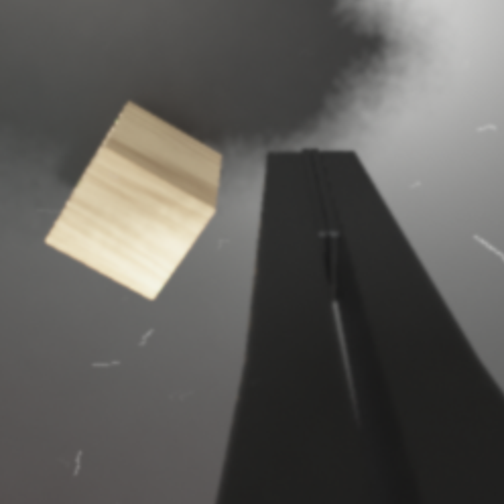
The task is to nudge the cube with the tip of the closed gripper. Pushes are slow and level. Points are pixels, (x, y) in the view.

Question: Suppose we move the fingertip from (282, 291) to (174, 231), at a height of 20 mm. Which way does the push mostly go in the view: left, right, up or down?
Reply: left

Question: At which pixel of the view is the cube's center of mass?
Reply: (140, 195)

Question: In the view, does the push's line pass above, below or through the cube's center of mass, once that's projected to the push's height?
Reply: Through it

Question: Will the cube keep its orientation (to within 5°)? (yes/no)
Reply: yes
